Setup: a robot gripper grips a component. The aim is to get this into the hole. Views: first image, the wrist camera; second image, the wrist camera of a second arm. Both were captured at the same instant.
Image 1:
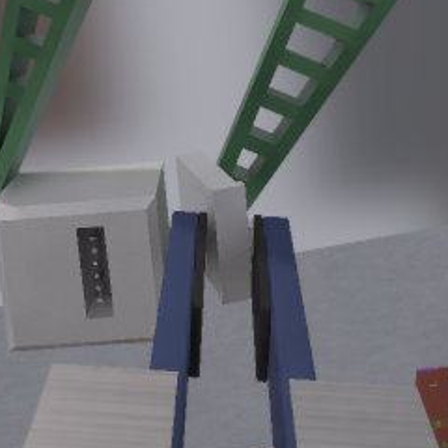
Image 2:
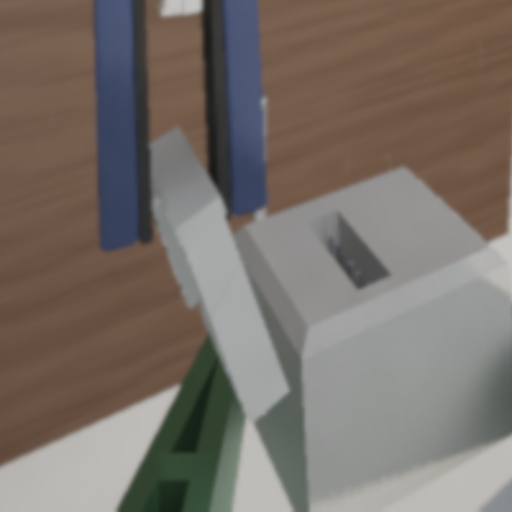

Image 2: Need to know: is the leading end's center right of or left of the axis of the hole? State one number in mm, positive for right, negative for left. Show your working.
Leading end at [245, 358], hole at [346, 247]
Gap along the axis ≈ 0.8 mm
Pushed straight in, it lands at [245, 365]
Its miss has a component of 106.8 px left
Scale that way ≈ 7.57 px/mm
Offset = 106.8 / 7.57 = 14.1 mm
=> -14.1

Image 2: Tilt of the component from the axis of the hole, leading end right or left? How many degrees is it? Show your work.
Leading end at [245, 358]
20 mm back along its center line: [188, 205]
If it were straight, that would be at [237, 180]
The difference has a component of 48.4 px left
At about 8.32 px/mm, that's 48.4 / 8.32 = 5.8 mm
Its tail end leans asin(5.8 / 20) = 17° that way, so its leading end points right
=> right, 17 degrees

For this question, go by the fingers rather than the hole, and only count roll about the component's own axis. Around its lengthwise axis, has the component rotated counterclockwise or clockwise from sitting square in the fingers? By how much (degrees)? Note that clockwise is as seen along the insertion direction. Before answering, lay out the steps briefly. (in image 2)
Across its leading end, its midline runs from [226, 373] to [263, 342]
Square in the fingers, that would run from [226, 371] to [264, 344]
So it's rolled about 8° counterclockwise
=> counterclockwise, 8 degrees

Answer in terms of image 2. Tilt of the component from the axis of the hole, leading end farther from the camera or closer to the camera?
farther

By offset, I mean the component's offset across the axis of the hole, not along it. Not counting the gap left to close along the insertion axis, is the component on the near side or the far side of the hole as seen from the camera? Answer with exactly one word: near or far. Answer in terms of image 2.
near

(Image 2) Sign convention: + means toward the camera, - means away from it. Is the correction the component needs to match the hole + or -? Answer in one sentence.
The correction is -.

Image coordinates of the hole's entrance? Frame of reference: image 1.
[95, 273]

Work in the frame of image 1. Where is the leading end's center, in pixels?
[192, 199]

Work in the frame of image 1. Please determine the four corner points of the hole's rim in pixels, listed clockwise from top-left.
[75, 228], [103, 226], [114, 317], [86, 319]

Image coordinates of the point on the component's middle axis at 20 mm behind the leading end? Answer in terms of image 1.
[225, 235]

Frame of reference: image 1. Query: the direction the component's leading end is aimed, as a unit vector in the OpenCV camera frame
[-0.27, -0.12, 0.96]

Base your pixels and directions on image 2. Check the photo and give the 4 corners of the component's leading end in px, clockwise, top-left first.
[206, 327], [241, 299], [290, 393], [250, 427]

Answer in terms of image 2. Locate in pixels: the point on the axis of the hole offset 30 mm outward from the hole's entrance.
[333, 30]

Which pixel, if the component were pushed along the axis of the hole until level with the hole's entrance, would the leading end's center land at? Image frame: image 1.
[192, 197]

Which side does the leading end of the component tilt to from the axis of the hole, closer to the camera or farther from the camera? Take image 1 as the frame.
farther

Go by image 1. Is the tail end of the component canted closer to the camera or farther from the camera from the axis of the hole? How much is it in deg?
closer, 6 degrees
